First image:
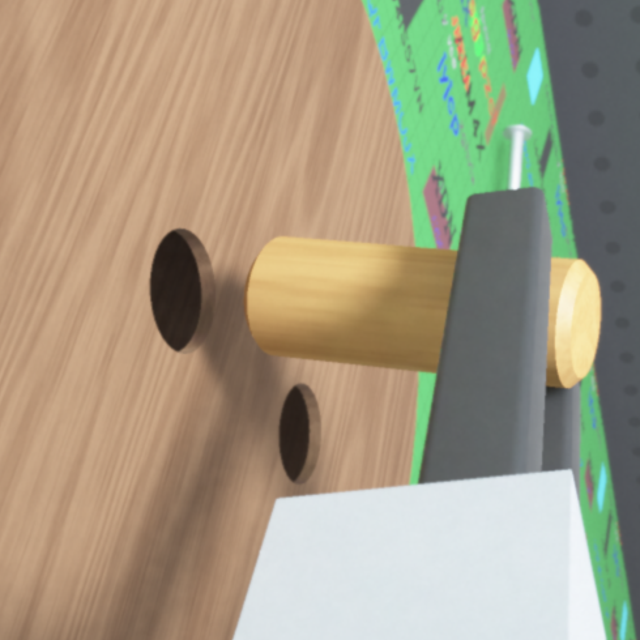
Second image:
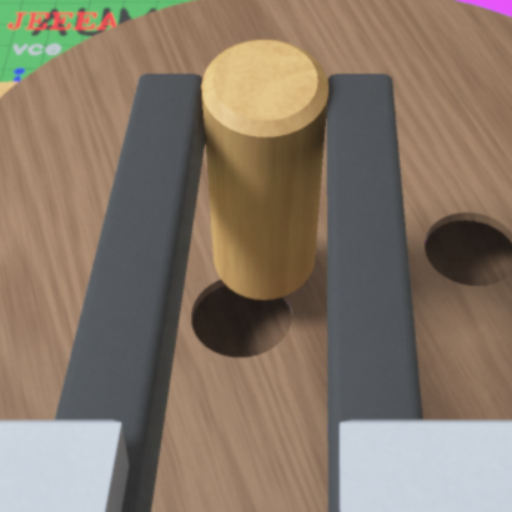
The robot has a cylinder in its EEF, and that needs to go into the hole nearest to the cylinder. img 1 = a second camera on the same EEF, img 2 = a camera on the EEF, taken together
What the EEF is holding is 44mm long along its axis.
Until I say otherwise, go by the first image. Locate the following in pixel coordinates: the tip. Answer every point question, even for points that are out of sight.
(271, 295)
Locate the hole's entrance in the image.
(184, 291)
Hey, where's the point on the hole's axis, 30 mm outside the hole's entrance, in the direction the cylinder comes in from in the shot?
(403, 286)
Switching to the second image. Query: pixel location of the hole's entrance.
(241, 314)
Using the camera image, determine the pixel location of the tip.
(264, 259)
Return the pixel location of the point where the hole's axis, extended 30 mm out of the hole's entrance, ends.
(234, 189)
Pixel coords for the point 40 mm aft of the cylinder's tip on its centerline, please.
(265, 100)
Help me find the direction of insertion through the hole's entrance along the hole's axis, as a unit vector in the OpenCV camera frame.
[-0.02, 0.71, 0.70]
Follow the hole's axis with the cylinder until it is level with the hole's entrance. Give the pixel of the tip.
(265, 296)
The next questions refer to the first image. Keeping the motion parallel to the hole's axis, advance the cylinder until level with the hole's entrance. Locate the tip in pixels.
(205, 296)
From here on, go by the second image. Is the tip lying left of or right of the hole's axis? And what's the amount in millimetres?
Right, 4.0 mm
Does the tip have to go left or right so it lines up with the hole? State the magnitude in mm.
Left, 4.0 mm
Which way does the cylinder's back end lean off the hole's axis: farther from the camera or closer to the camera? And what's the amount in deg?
Closer, 8°
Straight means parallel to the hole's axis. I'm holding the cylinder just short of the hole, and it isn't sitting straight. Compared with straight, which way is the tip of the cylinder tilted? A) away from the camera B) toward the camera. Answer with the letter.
A
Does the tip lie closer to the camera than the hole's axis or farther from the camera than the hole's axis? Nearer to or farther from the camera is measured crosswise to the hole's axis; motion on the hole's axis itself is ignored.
Farther
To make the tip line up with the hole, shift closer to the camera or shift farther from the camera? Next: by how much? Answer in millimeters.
Closer, 3.6 mm
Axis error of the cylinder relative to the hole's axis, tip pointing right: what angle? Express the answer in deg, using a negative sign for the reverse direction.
-1
